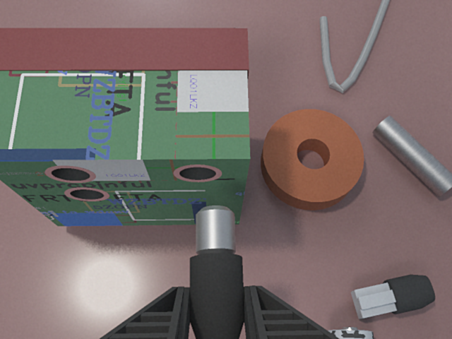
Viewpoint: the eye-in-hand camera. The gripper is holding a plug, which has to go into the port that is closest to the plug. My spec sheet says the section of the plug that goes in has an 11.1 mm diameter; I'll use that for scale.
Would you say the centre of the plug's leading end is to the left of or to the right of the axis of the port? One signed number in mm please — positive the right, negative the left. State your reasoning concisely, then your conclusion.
Tip at [215, 209], port at [197, 173]
Gap along the axis ≈ 15.3 mm
Pushed straight in, it lands at [214, 160]
Its miss has a component of 17.0 px to the right
Scale that way ≈ 3.24 px/mm
Offset = 17.0 / 3.24 = 5.2 mm
Final answer: 5.2

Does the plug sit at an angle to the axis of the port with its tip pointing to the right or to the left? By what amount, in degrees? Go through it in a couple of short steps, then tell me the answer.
Tip at [215, 209]
30 mm back along its center line: [217, 319]
If it were straight, that would be at [215, 319]
The difference has a component of 1.5 px to the right
At about 3.8 px/mm, that's 1.5 / 3.8 = 0.4 mm
Its back end leans asin(0.4 / 30) = 1° that way, so its tip points to the left
Final answer: Left, 1 degree

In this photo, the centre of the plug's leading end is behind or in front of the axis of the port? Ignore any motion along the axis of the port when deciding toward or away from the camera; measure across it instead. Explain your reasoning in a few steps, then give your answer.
Tip at [215, 209], port at [197, 173]
Gap along the axis ≈ 15.3 mm
Pushed straight in, it lands at [214, 160]
Its miss has a component of 13.5 px toward the viewer
Scale that way ≈ 1.19 px/mm
Offset = 13.5 / 1.19 = 11.3 mm
Final answer: In front

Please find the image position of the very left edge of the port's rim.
[179, 173]

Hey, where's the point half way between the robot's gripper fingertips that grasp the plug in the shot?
[216, 301]

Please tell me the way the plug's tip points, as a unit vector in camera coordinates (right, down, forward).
[-0.03, -0.93, 0.37]

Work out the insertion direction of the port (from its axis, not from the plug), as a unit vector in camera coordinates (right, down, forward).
[-0.02, -0.93, 0.37]
